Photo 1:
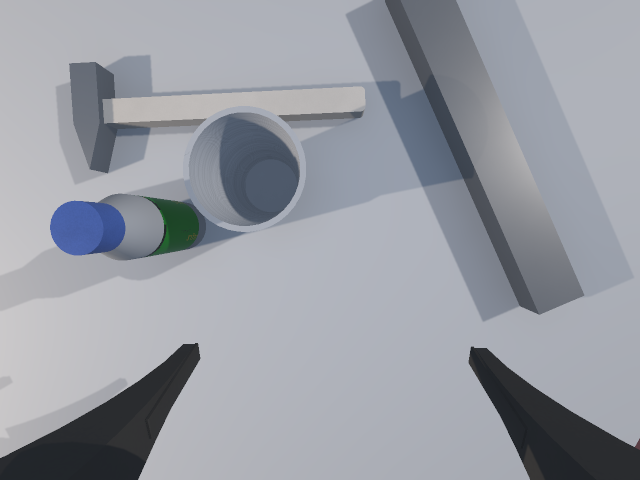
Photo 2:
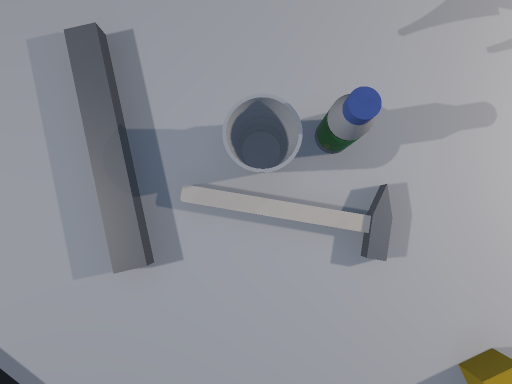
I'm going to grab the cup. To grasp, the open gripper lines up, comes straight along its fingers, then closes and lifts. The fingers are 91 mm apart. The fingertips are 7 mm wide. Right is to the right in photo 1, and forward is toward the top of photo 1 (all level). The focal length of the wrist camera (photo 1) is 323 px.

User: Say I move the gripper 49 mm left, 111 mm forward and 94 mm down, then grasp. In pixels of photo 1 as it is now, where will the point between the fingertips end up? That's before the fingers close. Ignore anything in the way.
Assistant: (252, 114)

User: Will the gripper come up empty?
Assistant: Yes

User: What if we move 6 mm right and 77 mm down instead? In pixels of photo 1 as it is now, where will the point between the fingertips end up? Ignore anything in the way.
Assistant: (343, 299)

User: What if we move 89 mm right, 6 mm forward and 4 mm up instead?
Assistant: (617, 341)

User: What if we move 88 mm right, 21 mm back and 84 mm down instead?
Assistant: (481, 333)

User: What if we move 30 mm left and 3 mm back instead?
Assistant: (243, 359)

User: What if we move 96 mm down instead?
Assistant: (332, 291)

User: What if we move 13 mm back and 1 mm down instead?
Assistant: (332, 389)

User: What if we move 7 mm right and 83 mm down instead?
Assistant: (344, 297)
